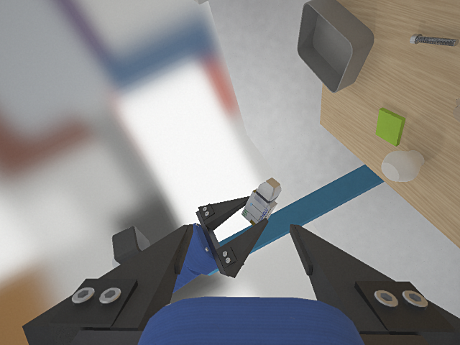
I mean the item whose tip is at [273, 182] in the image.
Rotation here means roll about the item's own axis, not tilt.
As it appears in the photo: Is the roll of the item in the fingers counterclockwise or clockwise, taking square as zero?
counterclockwise
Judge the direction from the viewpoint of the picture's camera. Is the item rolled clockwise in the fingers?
no
